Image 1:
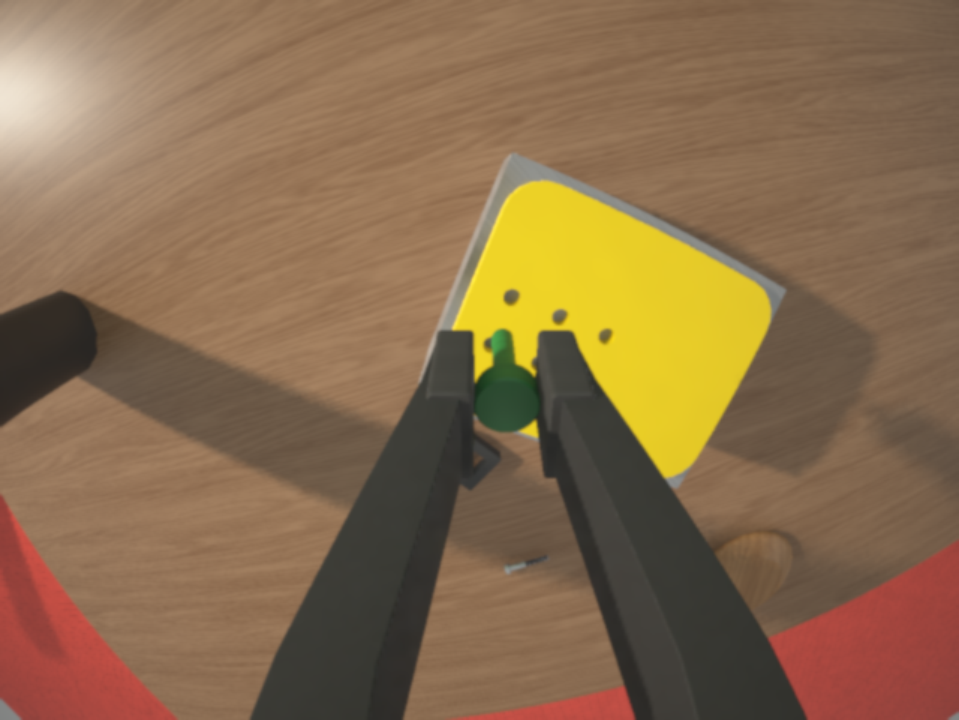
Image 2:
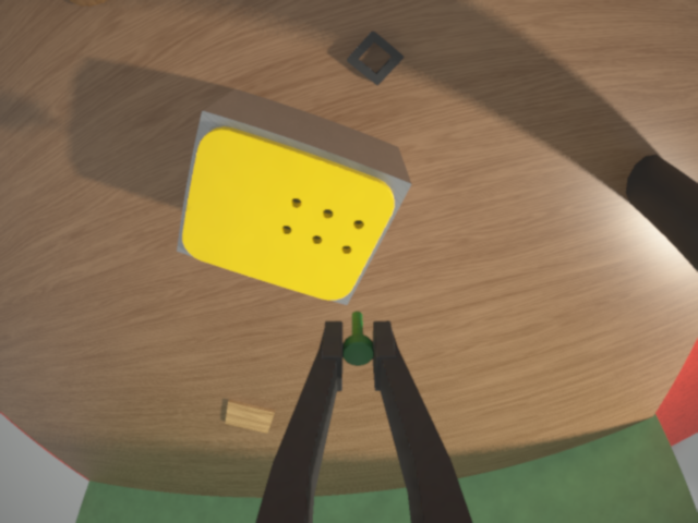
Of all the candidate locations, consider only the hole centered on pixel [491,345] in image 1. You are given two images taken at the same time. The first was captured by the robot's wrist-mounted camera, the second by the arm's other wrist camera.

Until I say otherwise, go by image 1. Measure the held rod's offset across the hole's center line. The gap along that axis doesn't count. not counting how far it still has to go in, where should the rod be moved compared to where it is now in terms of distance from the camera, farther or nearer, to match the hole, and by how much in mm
farther, 21.4 mm
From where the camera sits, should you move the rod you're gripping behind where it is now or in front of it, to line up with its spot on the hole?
Behind
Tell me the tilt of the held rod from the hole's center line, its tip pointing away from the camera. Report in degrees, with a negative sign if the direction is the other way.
-10
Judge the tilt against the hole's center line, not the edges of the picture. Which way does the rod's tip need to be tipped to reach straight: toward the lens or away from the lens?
Away from the lens, by 10°.
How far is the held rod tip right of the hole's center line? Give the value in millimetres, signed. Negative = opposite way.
3.7
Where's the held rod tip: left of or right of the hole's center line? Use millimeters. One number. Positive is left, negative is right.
-3.7
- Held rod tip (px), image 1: (502, 338)
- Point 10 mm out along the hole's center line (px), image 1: (492, 353)
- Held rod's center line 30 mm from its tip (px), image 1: (506, 398)
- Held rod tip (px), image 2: (357, 315)
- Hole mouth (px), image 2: (358, 224)
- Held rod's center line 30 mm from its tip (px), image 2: (358, 350)
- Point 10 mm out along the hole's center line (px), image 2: (358, 232)
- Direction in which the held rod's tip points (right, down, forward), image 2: [0.00, -0.44, 0.90]
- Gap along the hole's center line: 60.7 mm
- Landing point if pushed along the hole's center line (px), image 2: (355, 252)
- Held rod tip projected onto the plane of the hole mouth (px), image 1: (495, 292)
